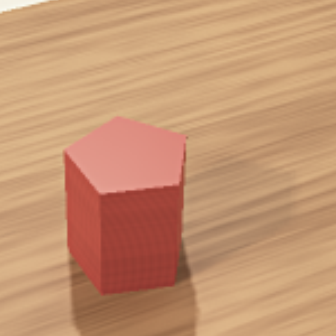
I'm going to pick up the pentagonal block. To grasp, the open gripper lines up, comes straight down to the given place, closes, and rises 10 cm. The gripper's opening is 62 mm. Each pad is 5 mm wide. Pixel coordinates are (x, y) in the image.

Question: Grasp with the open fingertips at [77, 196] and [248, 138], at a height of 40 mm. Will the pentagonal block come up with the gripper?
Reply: Yes.
